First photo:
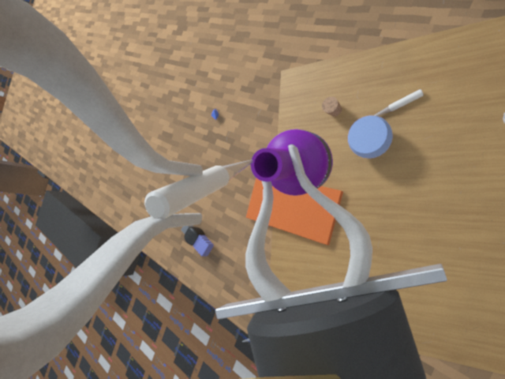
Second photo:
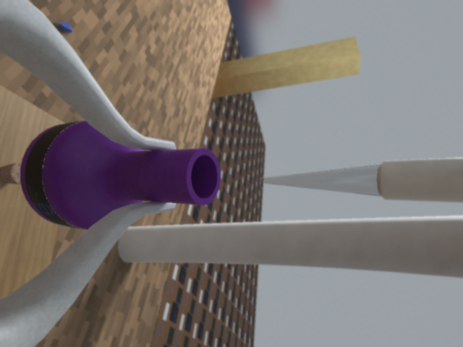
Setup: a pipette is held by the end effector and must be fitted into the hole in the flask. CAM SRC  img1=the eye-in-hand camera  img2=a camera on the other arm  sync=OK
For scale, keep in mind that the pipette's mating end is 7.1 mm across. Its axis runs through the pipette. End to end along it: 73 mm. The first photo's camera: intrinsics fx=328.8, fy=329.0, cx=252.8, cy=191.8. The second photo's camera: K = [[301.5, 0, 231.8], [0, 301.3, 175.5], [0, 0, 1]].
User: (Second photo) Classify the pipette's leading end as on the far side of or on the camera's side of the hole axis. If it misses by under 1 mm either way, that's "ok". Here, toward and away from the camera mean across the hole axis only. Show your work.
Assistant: The second photo: tip at (260, 180), hole at (205, 176)
The first photo: tip at (251, 161), hole at (265, 164)
Let g be the gap along the axis, d the offset away from the second photo's camera, and s the offset downward in the second photo
s ≈ 0.8 mm
In the second photo it looks 16.2 mm out along the axis: 0.8 g + 0.6 d = 16.2
In the first photo it looks -2.3 mm across the axis (down is positive): -0.97 d - 0.25 s = -2.3
Solving: g = 18.6 mm, d = 2.2 mm
Final answer: Far side
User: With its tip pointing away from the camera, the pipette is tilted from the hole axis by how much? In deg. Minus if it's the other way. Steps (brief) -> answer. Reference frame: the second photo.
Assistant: If it were straight, the pipette would be seen about 64° from end-on
It's seen about 55° from end-on
Its rear end leans 64 - 55 = 9° towards the camera, so its tip points away from the camera
Final answer: +9
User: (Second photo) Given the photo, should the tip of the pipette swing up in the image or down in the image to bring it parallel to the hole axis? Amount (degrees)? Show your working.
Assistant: Tip at (260, 180)
30 mm back along its center line: (368, 180)
If it were straight, that would be at (373, 183)
The difference has a component of 2.6 px up in the image
At about 4.26 px/mm, that's 2.6 / 4.26 = 0.6 mm
Its rear end leans asin(0.6 / 30) = 1° that way, so its tip points down in the image
Final answer: 1° up
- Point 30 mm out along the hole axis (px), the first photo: (241, 166)
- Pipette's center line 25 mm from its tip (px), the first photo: (228, 171)
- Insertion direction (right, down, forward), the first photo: [0.41, -0.10, 0.91]
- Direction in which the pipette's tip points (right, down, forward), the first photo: [0.37, -0.26, 0.89]
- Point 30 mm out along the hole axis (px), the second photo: (295, 178)
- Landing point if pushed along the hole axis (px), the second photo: (209, 179)
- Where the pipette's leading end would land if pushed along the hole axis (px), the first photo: (266, 160)
